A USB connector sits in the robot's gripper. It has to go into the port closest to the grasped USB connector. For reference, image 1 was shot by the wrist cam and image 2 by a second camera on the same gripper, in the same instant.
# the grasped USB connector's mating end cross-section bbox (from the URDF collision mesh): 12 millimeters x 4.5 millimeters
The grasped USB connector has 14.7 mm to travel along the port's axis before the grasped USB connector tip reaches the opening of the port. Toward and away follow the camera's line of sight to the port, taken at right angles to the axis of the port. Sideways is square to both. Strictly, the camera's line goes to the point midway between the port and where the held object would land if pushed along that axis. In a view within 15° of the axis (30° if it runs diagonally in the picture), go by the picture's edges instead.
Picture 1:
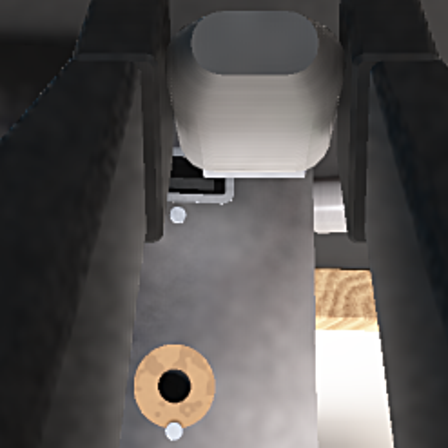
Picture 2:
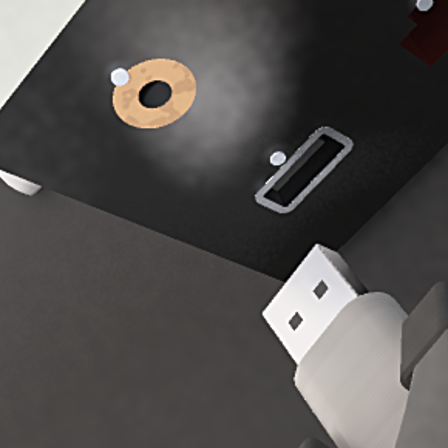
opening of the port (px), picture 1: x=178, y=174
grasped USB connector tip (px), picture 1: x=254, y=159
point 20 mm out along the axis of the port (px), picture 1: x=197, y=134
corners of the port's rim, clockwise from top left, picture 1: x=130, y=154, x=225, y=158, x=225, y=195, x=129, y=191
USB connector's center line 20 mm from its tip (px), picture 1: x=254, y=114
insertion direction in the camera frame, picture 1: [-0.13, 0.34, 0.93]
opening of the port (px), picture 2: x=304, y=171
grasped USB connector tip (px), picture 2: x=299, y=283
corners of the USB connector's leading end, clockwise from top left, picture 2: x=315, y=242, x=338, y=252, x=284, y=321, x=260, y=313
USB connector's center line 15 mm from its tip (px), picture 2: x=355, y=357
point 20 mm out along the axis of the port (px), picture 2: x=360, y=277
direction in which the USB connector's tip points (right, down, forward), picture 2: [-0.49, -0.65, 0.58]
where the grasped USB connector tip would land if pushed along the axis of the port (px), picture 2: x=261, y=205
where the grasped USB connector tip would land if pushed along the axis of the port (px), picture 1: x=235, y=187
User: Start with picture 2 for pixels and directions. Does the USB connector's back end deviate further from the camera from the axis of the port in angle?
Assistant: no
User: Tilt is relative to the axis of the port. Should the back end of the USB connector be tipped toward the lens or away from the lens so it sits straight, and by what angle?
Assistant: Away from the lens, 5°
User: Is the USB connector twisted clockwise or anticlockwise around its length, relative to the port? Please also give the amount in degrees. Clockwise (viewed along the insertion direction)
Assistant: 0°
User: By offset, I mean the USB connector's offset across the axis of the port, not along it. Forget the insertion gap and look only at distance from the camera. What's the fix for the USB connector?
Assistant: Move it toward the camera.
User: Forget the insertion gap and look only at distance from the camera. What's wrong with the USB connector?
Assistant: Too far from the camera.
